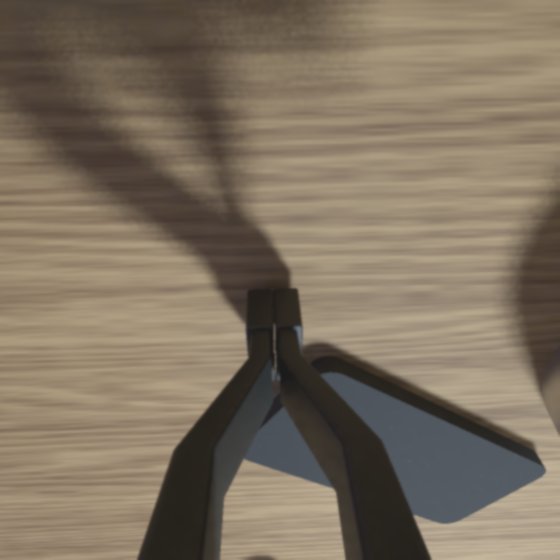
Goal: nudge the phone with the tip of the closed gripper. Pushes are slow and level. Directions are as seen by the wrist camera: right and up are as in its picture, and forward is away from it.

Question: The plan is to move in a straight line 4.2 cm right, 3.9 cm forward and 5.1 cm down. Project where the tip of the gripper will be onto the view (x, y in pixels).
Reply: (366, 420)

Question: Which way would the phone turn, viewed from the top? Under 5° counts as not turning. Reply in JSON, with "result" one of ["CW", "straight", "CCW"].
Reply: {"result": "straight"}
